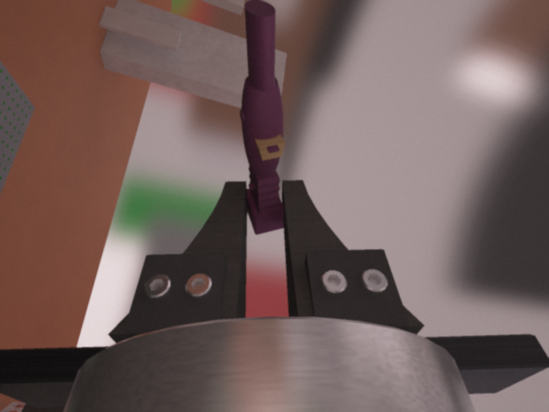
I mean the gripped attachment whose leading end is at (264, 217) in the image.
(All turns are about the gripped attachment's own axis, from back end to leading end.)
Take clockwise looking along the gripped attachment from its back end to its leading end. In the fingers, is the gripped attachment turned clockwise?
no

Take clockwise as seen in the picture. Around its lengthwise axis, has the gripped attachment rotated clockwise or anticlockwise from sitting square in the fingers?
anticlockwise

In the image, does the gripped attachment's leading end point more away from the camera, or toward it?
away
